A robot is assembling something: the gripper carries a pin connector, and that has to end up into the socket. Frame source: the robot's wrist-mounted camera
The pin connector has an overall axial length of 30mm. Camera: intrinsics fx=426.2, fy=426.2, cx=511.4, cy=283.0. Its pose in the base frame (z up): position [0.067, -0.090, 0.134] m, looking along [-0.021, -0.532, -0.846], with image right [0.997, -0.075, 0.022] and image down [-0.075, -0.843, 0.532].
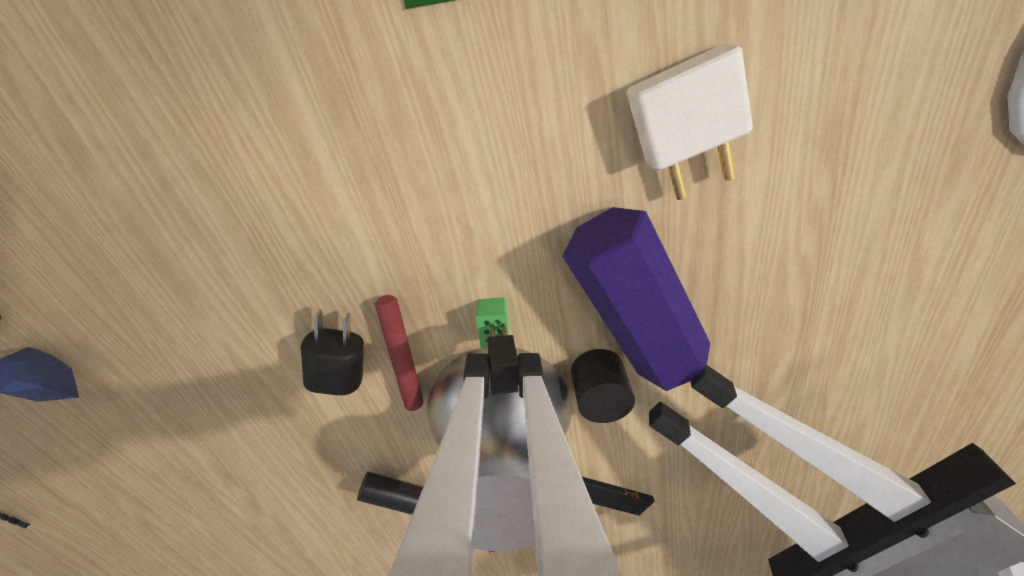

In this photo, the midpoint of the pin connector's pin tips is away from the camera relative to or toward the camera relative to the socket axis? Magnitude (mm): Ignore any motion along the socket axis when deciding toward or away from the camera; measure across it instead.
away, 0.8 mm
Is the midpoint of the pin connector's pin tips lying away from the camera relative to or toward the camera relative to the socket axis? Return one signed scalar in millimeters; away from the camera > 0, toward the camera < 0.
+0.8
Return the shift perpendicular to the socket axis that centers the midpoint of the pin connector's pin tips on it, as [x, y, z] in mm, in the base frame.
[-2.3, 1.1, 0.0]
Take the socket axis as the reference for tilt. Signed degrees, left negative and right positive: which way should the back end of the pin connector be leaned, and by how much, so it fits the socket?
-6°
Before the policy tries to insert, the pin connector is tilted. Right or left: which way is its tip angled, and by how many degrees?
Left, 6 degrees
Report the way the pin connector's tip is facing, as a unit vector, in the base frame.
[-0.10, 0.01, -1.00]
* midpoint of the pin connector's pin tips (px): x=498, y=333
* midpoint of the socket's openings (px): x=492, y=331
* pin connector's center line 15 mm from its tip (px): x=501, y=355
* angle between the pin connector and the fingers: 16°
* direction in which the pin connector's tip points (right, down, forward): [-0.12, -0.53, 0.84]
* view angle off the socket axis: 39°
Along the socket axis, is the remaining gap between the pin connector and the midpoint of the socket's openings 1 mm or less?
yes
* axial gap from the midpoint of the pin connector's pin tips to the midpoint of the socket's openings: 0.5 mm
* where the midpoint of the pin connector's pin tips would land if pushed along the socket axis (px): x=498, y=333
